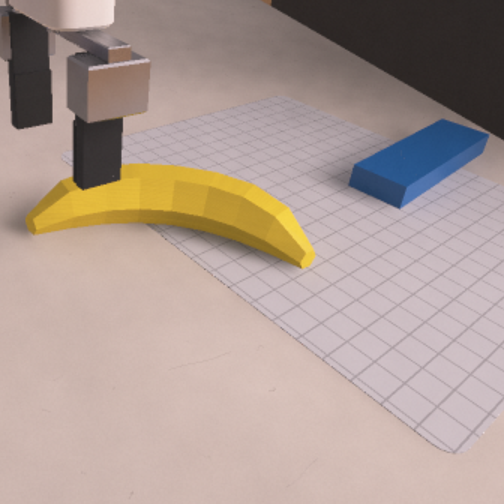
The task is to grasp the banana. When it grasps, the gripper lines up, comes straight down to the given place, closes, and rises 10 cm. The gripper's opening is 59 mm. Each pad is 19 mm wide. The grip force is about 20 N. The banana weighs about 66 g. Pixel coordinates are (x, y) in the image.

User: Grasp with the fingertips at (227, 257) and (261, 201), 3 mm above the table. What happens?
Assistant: It's held firmly, and lifts cleanly.
